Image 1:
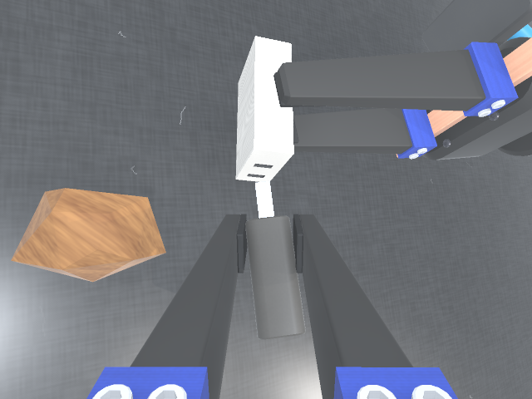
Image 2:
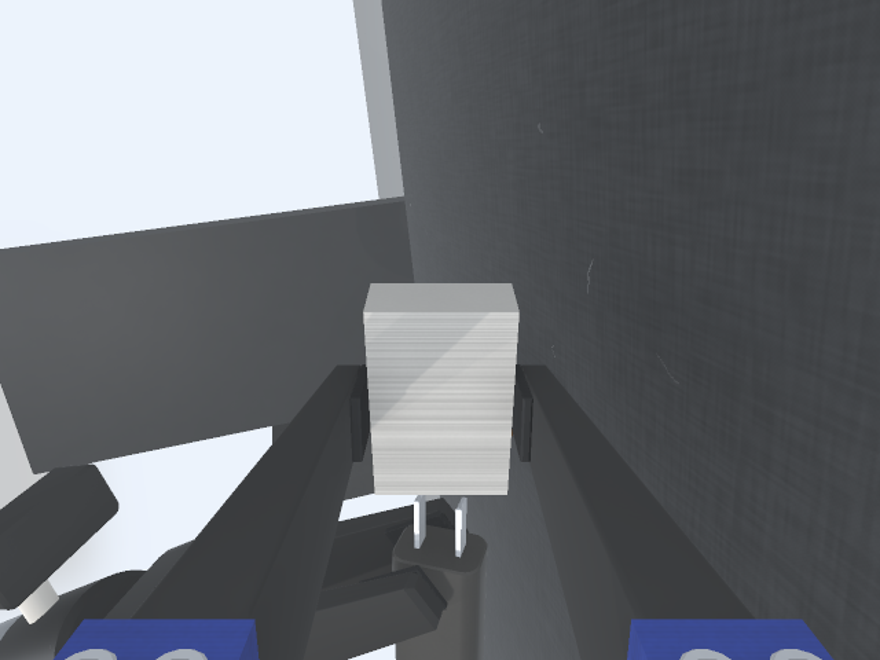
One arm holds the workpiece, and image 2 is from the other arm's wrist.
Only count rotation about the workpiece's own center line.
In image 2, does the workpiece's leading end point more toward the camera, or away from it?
Toward
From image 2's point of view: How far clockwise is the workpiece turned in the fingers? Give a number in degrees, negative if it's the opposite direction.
-0.1
